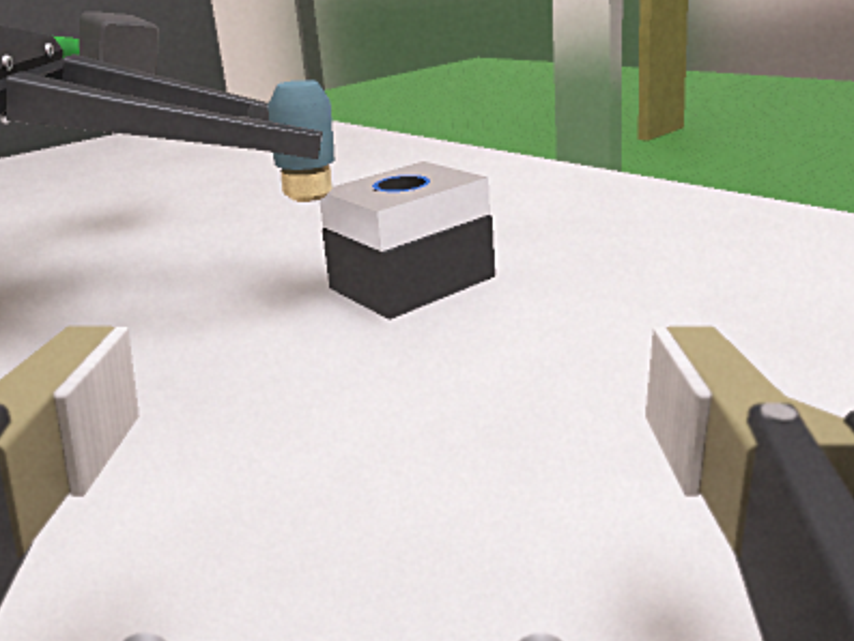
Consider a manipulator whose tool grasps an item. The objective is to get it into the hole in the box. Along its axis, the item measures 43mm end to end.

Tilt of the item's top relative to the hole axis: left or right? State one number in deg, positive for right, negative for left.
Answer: +3

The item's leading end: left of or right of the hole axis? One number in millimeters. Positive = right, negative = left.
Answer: -36.5

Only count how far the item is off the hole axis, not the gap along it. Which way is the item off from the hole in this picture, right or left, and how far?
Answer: Left, 36.5 mm

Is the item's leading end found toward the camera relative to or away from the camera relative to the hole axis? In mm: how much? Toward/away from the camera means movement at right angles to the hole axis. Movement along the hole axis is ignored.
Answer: Hard to tell from this view: probably between 16.0 mm toward and 3.0 mm toward. I'd look again from closer, or from another side.
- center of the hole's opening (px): (401,183)
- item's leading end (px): (308,196)
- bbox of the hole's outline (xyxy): [377, 176, 425, 190]
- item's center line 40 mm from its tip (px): (298,92)
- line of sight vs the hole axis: 74 deg
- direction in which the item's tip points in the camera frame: [0.03, 0.93, 0.36]

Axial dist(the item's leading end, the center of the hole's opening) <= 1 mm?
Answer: yes
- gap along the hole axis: 0.5 mm
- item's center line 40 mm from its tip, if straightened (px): (293,92)
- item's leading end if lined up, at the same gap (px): (401,182)
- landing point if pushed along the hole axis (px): (308,197)
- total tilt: 3 deg
